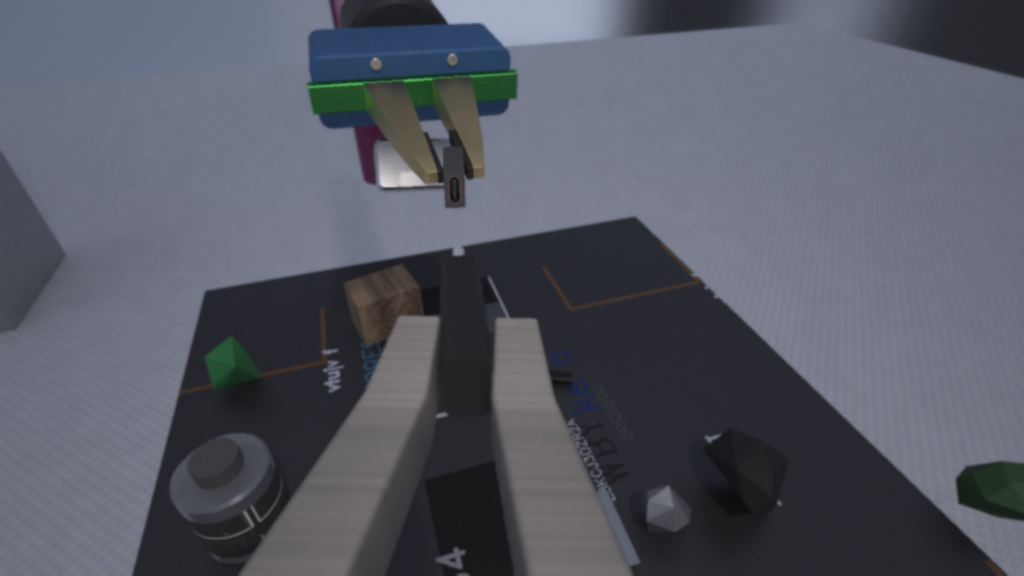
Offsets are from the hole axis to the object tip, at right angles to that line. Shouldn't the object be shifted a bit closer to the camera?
No

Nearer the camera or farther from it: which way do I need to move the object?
Farther from it.

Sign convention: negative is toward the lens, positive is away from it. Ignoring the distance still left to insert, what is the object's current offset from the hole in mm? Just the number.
-9.3

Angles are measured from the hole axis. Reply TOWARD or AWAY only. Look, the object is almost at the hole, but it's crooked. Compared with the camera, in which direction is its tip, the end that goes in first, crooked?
AWAY

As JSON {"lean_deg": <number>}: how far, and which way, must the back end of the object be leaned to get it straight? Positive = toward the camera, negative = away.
{"lean_deg": -3}

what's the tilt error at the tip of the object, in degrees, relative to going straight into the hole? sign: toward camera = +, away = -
-3°
